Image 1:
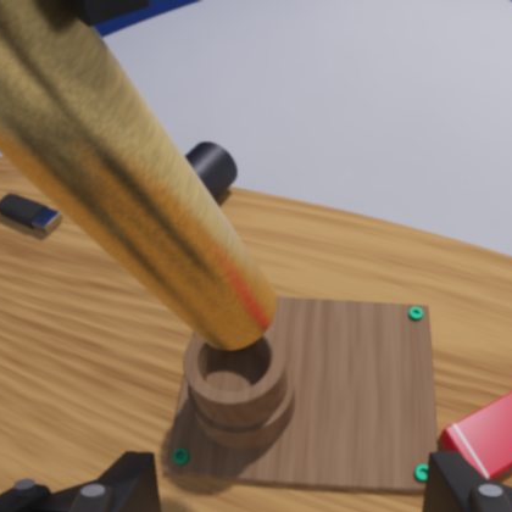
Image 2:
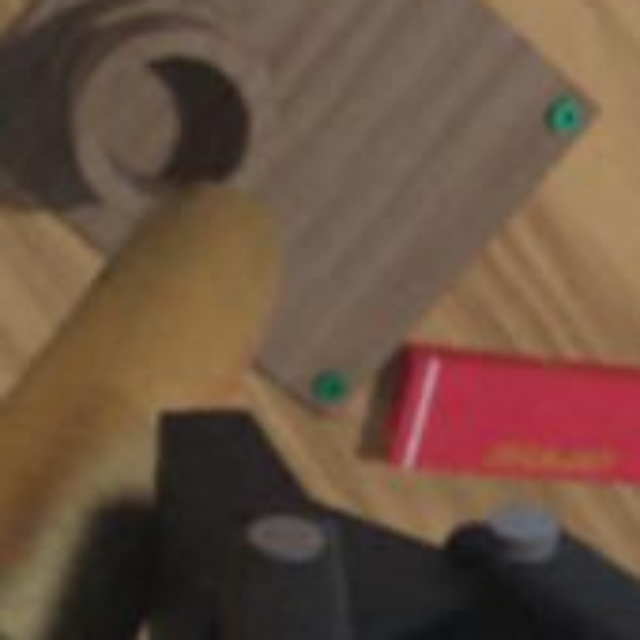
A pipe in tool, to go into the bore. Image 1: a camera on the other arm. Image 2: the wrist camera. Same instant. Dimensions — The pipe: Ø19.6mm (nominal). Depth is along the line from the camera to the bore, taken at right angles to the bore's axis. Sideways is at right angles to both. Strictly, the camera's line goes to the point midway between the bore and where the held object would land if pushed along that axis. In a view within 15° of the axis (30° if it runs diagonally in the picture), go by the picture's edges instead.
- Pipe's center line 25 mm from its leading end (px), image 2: (166, 329)
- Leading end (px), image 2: (206, 257)
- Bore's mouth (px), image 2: (175, 130)
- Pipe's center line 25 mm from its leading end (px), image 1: (183, 249)
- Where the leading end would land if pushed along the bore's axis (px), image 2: (177, 187)
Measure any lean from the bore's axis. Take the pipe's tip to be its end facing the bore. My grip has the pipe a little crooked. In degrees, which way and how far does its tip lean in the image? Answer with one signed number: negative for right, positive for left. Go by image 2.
-16°
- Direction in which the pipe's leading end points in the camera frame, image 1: [0.29, 0.36, 0.89]
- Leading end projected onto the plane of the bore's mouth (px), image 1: (250, 377)
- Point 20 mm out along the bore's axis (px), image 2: (193, 168)
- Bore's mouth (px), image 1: (233, 357)
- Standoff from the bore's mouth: 31.1 mm
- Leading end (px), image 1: (235, 309)
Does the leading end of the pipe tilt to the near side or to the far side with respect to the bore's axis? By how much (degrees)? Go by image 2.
Far side, 8 degrees
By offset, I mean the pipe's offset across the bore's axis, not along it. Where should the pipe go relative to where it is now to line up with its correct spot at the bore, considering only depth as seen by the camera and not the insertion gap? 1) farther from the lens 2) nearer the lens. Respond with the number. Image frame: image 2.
2
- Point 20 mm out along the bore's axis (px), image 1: (222, 315)
